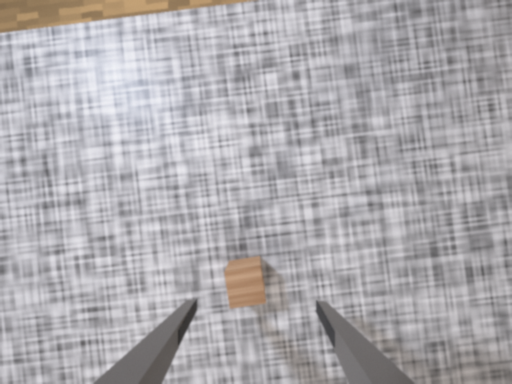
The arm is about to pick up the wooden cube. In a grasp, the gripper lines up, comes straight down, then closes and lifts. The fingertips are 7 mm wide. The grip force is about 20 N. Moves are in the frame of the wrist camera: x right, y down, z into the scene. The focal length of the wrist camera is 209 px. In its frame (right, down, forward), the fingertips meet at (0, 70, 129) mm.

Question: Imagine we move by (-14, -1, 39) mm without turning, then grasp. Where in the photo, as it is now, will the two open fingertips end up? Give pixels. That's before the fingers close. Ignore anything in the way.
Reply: (194, 276) and (284, 277)

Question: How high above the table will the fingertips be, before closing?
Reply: 14 mm

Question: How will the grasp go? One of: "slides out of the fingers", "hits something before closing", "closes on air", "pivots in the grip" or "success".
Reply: success
